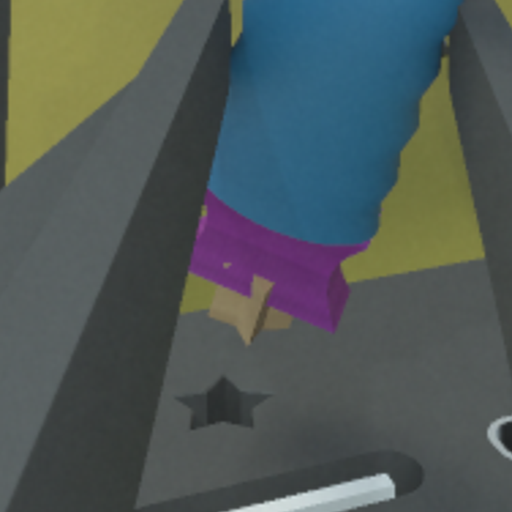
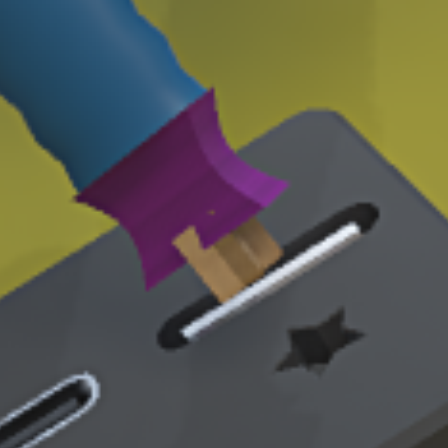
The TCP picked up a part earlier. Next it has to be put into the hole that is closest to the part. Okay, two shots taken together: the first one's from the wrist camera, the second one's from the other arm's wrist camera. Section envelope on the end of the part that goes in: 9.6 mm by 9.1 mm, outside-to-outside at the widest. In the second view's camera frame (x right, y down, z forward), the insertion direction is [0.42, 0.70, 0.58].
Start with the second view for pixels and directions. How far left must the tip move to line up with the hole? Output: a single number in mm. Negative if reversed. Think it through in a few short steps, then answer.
Tip at (249, 280), hole at (316, 343)
Gap along the axis ≈ 11.6 mm
Pushed straight in, it lands at (293, 352)
Its miss has a component of 24.7 px left
Scale that way ≈ 8.39 px/mm
Offset = 24.7 / 8.39 = 2.9 mm
Answer: -2.9
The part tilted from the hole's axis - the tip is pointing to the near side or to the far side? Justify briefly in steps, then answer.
If it were straight, the part would be seen about 59° from end-on
It's seen about 84° from end-on
Its back end leans 84 - 59 = 25° to the far side, so its tip points to the near side
Answer: Near side
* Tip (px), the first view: (248, 312)
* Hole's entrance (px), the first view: (223, 403)
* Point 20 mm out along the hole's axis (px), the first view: (221, 245)
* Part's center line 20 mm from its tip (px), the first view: (289, 190)
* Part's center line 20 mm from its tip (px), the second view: (139, 141)
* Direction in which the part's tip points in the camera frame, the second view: [0.61, 0.77, 0.19]
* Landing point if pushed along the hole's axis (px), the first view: (249, 403)
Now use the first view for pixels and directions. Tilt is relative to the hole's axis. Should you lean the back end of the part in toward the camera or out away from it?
away
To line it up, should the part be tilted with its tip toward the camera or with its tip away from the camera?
Tilt it 22° with its tip toward the camera.
